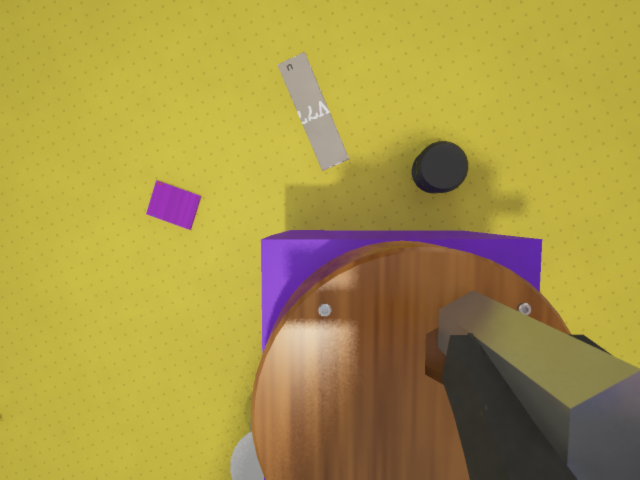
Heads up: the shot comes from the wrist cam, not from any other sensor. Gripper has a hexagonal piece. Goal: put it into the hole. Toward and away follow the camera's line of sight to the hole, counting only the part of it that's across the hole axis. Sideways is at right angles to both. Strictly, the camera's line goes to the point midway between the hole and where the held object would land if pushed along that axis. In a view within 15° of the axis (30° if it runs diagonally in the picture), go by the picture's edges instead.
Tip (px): (471, 328)
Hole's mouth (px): (461, 354)
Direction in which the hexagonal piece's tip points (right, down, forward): [-0.01, -0.07, 1.00]
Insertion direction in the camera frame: [-0.01, -0.07, 1.00]
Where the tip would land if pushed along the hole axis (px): (469, 326)
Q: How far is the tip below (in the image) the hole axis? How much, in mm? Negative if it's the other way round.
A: -8.3
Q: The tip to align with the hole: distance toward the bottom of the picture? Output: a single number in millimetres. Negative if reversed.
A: 8.3
